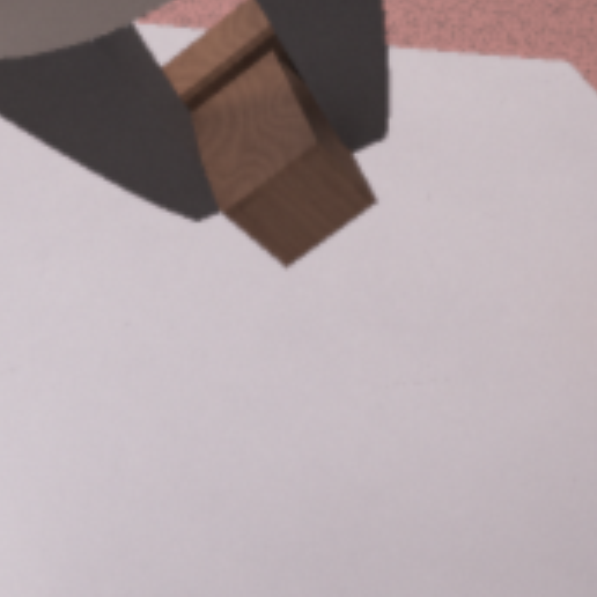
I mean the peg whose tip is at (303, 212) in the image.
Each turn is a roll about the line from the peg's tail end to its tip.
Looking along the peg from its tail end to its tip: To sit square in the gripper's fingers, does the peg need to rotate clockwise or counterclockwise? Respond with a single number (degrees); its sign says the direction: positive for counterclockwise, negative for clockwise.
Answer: +12
